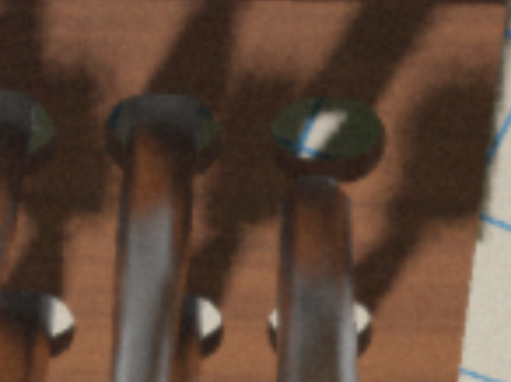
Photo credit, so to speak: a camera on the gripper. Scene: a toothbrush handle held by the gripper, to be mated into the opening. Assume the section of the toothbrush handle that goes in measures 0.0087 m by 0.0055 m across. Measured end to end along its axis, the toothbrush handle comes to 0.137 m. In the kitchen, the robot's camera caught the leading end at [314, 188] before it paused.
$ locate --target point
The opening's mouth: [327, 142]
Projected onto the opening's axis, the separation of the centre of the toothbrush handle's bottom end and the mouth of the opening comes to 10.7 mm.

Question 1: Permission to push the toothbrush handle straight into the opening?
Yes. It's lined up and straight, so push it straight in.
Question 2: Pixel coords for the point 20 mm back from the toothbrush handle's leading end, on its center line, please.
[316, 287]
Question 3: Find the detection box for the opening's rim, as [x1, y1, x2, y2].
[269, 97, 386, 184]
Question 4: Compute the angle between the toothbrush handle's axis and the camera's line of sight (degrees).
31.4
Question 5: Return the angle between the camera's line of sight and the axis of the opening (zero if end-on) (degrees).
30.0
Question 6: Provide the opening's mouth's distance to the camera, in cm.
21.7 cm
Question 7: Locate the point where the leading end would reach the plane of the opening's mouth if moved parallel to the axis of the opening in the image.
[314, 139]
